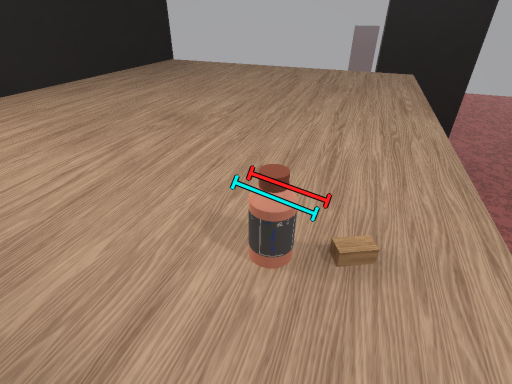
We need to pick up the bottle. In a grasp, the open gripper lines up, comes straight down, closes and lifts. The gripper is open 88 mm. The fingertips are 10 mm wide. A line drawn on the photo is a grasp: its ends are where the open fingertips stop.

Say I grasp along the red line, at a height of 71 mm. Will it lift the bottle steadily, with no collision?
No.

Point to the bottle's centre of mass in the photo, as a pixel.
(272, 220)
